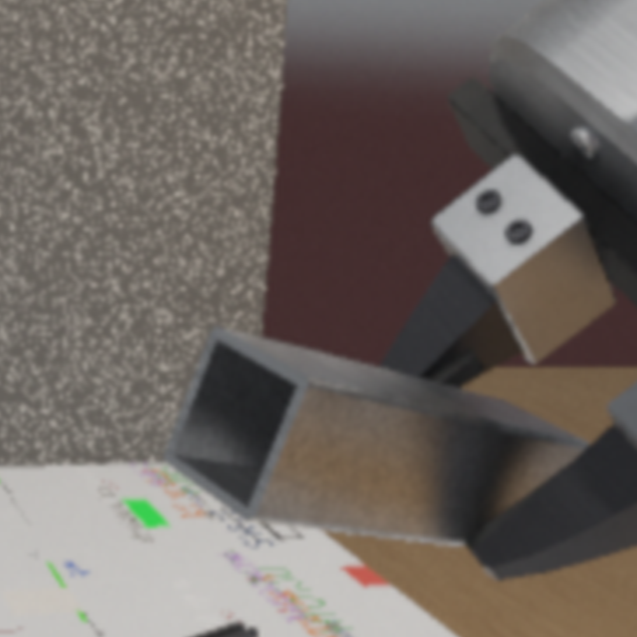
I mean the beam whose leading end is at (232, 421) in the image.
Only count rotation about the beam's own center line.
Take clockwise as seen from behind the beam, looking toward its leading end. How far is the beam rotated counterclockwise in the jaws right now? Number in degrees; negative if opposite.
-19
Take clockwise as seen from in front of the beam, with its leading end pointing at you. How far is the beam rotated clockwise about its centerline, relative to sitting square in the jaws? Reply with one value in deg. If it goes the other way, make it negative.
-19
